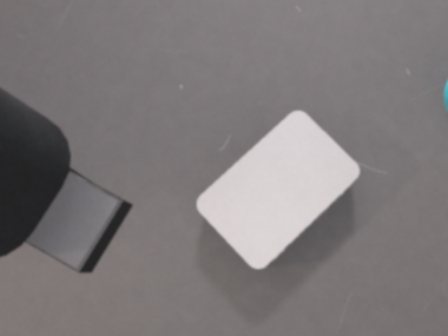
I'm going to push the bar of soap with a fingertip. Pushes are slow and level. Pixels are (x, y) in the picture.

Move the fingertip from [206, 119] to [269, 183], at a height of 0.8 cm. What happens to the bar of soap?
It slides along with almost no turn.
